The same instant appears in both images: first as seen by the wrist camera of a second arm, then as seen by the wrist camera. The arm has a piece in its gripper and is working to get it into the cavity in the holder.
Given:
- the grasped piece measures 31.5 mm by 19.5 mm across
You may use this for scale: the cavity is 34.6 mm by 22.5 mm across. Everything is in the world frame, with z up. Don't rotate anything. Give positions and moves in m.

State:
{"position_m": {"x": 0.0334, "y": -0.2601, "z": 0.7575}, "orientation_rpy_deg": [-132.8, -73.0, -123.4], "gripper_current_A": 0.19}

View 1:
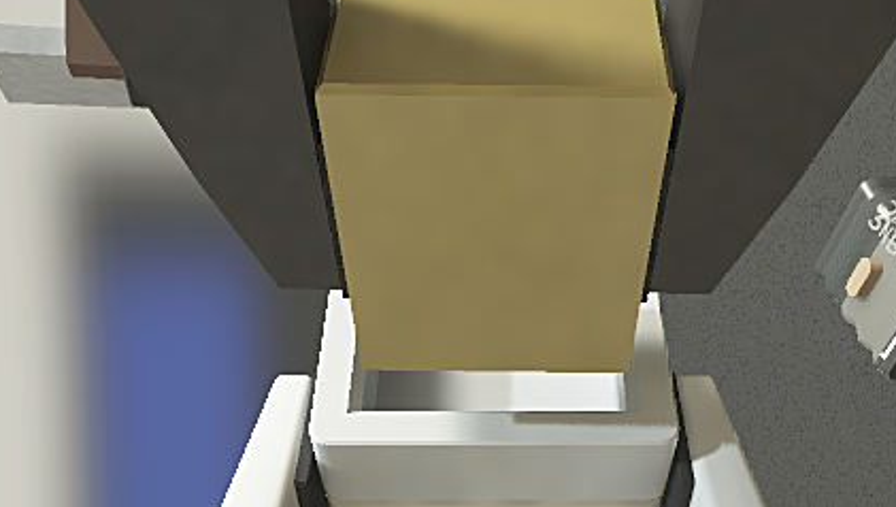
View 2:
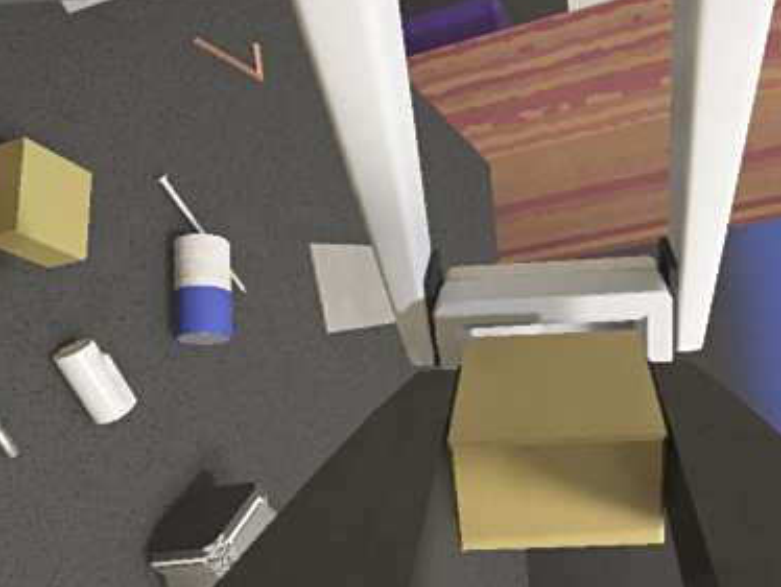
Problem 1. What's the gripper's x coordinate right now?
0.0334
